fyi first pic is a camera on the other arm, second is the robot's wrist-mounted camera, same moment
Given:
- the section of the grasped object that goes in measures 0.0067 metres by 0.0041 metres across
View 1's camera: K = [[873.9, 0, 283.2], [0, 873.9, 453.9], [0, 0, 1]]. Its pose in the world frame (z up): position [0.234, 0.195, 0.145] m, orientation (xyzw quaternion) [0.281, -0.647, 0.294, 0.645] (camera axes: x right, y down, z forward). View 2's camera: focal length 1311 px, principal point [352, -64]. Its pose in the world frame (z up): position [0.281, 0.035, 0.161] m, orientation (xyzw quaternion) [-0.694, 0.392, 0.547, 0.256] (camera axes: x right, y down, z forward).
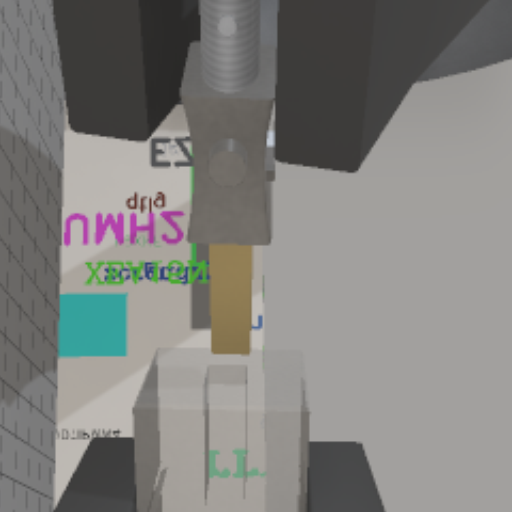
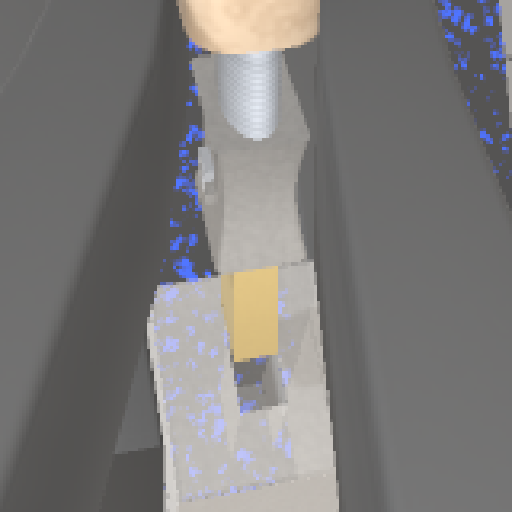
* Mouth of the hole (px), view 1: [226, 374]
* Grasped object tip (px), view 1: [232, 336]
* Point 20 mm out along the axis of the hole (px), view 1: [226, 194]
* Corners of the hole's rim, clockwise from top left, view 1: [208, 364], [247, 365], [245, 384], [203, 384]
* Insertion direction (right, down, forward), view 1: [-0.03, 0.92, 0.40]
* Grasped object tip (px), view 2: [249, 331]
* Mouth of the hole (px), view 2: [257, 371]
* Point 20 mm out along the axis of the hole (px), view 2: [275, 292]
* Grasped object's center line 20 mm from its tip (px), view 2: [248, 176]
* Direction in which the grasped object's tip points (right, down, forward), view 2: [-0.04, 0.84, 0.54]
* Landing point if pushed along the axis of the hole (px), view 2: [245, 350]
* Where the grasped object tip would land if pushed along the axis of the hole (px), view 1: [232, 380]
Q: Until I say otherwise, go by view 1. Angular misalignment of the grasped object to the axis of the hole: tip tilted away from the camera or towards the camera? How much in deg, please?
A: 20.4° away
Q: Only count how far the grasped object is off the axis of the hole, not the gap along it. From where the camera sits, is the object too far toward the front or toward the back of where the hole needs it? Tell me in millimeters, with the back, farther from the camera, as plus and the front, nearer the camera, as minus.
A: -2.3 mm
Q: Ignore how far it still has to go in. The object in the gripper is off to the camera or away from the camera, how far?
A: To the camera, 2.3 mm.
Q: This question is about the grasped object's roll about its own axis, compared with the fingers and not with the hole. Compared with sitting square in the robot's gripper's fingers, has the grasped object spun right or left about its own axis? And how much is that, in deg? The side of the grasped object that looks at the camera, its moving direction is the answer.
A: 13.9° right
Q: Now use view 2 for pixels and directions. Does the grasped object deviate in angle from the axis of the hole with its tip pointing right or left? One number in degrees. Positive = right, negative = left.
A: 7.9
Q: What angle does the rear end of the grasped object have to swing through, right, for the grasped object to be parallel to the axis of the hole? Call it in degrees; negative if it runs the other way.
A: 7.9
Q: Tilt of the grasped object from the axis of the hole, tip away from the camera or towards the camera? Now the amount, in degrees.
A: 18.9° towards
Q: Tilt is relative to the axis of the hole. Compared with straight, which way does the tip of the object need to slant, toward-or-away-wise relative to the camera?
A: Away from the camera
